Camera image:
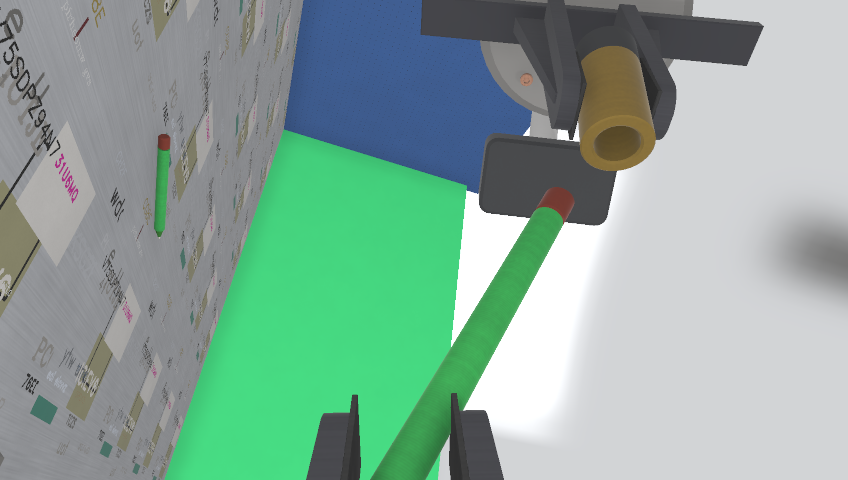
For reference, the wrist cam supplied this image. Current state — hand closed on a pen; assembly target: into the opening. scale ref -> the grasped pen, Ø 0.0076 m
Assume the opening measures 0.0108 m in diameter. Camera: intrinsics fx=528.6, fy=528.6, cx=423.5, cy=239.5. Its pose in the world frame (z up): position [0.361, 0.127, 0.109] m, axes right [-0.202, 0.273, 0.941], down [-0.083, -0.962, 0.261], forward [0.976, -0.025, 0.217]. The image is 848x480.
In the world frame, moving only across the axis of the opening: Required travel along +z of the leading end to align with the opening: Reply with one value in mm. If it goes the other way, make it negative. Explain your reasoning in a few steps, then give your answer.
Move right ≈ 14.2 mm, along [-0.48, 0.34, 0.81]
Move farther from the camera ≈ -8.9 mm, along [0.58, -0.56, 0.59]
z: 14.2 × 0.81 + -8.9 × 0.59 = 6.3 mm
=> 6.3
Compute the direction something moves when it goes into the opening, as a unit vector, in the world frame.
[0.65, 0.75, 0.07]
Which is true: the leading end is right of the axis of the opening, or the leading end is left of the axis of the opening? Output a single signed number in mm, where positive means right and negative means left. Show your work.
Leading end at (560, 197), opening at (617, 145)
Gap along the axis ≈ 6.8 mm
Pushed straight in, it lands at (560, 178)
Its miss has a component of 59.6 px left
Scale that way ≈ 4.19 px/mm
Offset = 59.6 / 4.19 = 14.2 mm
=> -14.2
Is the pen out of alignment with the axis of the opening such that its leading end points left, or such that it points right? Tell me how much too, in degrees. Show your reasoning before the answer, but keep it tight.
Leading end at (560, 197)
50 mm back along its center line: (475, 344)
If it were straight, that would be at (566, 381)
The difference has a component of 84.2 px left
At about 5.19 px/mm, that's 84.2 / 5.19 = 16.2 mm
Its rear end leans asin(16.2 / 50) = 19° that way, so its leading end points right
=> Right, 19°
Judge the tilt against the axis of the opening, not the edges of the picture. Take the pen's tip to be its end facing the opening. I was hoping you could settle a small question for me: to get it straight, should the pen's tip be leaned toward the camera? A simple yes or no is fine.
Yes
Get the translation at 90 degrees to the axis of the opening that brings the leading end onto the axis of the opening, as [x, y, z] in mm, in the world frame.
[-12.1, 9.8, 6.3]
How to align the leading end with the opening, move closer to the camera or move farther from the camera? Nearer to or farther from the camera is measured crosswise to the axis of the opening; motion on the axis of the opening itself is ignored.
Closer
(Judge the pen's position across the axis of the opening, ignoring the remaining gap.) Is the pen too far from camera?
Yes
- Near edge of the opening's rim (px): (616, 127)
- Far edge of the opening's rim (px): (617, 162)
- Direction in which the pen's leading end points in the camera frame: [0.49, -0.62, 0.61]
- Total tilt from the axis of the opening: 22°
